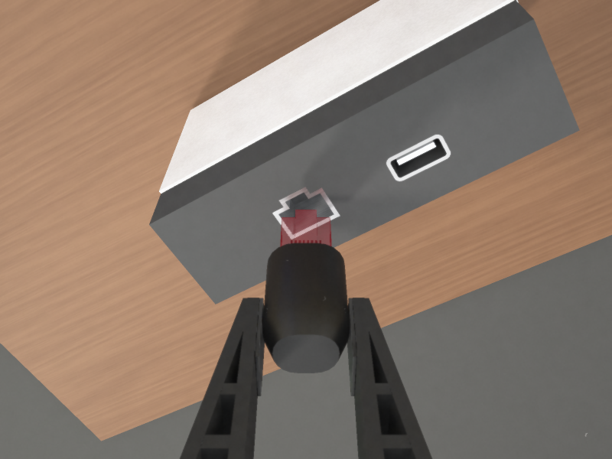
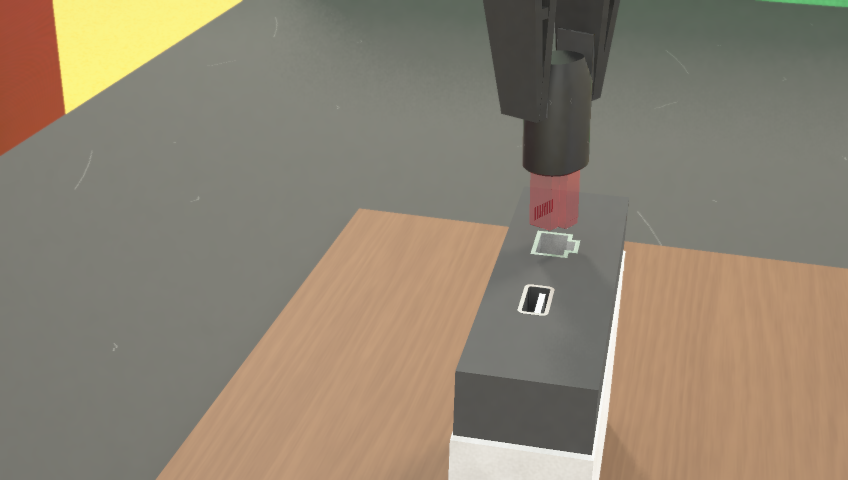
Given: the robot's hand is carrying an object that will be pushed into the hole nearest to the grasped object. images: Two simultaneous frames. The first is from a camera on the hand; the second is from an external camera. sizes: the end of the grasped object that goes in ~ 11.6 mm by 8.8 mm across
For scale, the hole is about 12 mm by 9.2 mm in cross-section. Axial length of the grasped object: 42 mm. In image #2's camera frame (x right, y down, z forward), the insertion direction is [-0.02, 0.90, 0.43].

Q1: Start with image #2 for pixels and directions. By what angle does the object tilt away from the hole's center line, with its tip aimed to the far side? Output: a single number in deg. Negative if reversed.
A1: -1

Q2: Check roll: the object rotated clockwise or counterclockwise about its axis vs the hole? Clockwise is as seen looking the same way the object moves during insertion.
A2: clockwise

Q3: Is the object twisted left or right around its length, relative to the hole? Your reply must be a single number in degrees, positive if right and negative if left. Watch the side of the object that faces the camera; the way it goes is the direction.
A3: -31

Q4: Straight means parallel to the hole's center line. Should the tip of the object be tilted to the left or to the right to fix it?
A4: The tip should be tilted to the left.

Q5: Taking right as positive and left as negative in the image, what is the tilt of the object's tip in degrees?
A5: 2°

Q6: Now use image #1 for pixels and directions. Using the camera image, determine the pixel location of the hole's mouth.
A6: (306, 214)

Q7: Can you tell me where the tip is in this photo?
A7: (306, 228)

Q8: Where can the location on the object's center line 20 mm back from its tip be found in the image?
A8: (306, 280)

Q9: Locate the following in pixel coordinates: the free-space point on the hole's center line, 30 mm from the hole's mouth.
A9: (304, 287)

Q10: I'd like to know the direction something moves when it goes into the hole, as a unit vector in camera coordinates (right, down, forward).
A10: [0.01, -0.53, 0.84]

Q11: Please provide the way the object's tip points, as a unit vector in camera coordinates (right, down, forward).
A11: [0.00, -0.57, 0.82]

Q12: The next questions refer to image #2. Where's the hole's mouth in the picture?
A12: (552, 244)

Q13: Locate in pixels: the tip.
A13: (553, 221)

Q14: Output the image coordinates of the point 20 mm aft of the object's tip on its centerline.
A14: (556, 146)

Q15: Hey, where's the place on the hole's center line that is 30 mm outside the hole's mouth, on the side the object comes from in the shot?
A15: (560, 133)

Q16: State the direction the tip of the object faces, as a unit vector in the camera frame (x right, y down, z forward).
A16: [0.02, 0.91, 0.41]

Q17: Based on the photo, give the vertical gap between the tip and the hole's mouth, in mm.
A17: 6.5 mm

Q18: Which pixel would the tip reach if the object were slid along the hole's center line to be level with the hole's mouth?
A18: (552, 244)

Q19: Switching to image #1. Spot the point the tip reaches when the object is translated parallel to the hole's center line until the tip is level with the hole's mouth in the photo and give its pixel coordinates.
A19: (306, 214)

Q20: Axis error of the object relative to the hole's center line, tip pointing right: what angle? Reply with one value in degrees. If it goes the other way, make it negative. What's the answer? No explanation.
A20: -1
